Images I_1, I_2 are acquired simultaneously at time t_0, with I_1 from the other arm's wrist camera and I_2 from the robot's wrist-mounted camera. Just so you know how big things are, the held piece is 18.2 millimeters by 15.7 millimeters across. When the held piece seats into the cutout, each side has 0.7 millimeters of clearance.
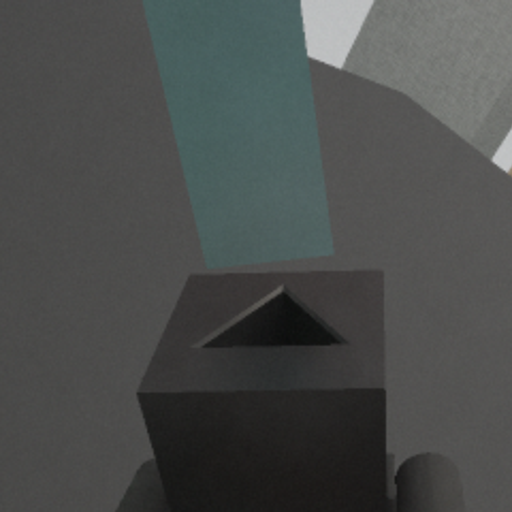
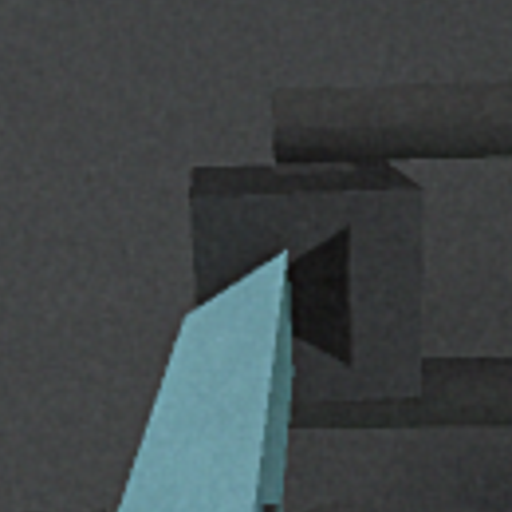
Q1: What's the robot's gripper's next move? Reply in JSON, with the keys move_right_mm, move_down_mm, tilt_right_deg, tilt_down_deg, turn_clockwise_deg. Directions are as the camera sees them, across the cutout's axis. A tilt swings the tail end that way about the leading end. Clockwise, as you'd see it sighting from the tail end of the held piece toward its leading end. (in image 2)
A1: {"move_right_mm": 8.8, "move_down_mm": -0.5, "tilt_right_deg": 5, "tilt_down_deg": -5, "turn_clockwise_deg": 1}
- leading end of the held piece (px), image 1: [273, 250]
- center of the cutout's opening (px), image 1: [274, 323]
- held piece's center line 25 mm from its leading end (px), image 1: [237, 49]
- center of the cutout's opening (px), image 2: [309, 301]
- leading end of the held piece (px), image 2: [254, 314]
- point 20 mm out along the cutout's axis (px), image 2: [320, 327]
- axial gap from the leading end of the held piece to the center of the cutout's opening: 7 mm
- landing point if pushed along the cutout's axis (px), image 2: [253, 304]
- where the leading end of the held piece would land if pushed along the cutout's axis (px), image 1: [279, 296]
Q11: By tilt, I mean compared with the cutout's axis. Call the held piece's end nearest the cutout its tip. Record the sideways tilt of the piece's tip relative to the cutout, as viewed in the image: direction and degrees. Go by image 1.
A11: Right, 4°
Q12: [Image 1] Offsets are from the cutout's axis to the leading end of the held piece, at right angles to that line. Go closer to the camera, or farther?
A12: Closer.
